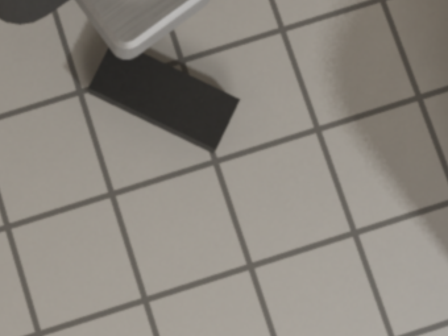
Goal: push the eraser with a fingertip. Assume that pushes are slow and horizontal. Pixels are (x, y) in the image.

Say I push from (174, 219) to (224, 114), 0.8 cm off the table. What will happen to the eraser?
It slides, and turns counterclockwise by about 35° (seen from above).
